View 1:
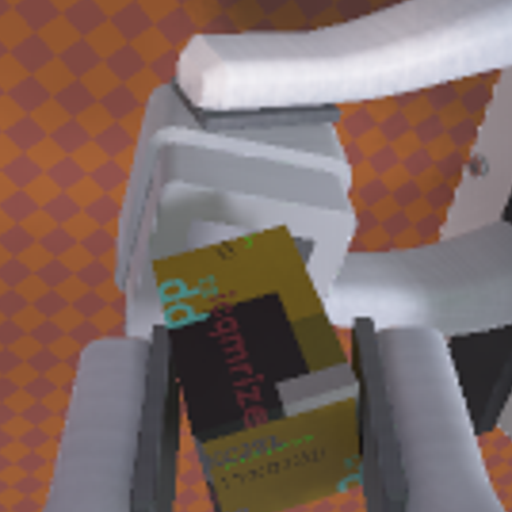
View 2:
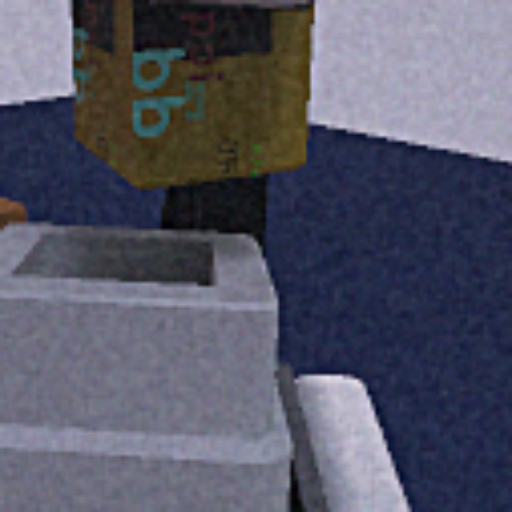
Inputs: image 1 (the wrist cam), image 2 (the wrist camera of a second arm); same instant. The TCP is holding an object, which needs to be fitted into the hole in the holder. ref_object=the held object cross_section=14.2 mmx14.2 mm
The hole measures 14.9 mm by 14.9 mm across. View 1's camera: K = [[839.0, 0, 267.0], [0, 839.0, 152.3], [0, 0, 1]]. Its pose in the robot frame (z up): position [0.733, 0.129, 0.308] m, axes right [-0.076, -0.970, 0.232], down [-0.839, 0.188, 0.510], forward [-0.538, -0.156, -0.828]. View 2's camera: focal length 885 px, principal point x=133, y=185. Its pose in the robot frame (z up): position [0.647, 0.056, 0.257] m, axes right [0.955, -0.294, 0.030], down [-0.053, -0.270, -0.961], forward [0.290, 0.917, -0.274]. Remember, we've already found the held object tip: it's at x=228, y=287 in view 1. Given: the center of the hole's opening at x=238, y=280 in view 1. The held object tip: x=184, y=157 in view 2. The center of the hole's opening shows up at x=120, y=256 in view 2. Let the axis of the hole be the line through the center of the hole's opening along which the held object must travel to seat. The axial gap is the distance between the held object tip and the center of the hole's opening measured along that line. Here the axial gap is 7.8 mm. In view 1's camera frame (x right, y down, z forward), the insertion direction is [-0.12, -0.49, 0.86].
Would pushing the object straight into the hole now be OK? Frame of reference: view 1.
Not yet. Tilt the object's tail end 8° to the left and 5° toward the viewer, pivoting on its tip. Twist it 25° clockwise, as seen from its tail end. Move the object 1.2 mm to the right and 5.5 mm away from the viewer. Then push it straight in.
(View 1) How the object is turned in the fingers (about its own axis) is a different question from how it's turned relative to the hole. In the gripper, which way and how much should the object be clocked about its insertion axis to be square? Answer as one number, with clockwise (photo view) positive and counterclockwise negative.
6°
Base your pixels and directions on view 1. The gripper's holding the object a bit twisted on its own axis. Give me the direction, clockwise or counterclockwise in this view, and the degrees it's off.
Counterclockwise, 6°
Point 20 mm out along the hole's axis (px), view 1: x=256, y=407
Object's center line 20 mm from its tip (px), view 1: x=279, y=439
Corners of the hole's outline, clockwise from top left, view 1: x=192, y=218, x=316, y=240, x=280, y=336, x=163, y=319
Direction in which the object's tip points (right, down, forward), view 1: [-0.26, -0.55, 0.80]
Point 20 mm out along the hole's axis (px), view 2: x=129, y=2
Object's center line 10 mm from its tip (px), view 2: x=185, y=35
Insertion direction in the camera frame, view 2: [-0.04, 0.99, 0.15]
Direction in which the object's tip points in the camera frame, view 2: [0.01, 0.95, 0.31]
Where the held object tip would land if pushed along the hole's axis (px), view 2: x=180, y=251
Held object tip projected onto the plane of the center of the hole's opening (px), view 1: x=223, y=244
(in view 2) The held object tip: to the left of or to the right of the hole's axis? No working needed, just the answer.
Right
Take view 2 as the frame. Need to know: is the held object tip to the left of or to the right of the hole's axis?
Right
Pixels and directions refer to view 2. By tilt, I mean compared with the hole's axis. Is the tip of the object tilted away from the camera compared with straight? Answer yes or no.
yes
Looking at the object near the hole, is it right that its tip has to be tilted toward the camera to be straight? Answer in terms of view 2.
Yes
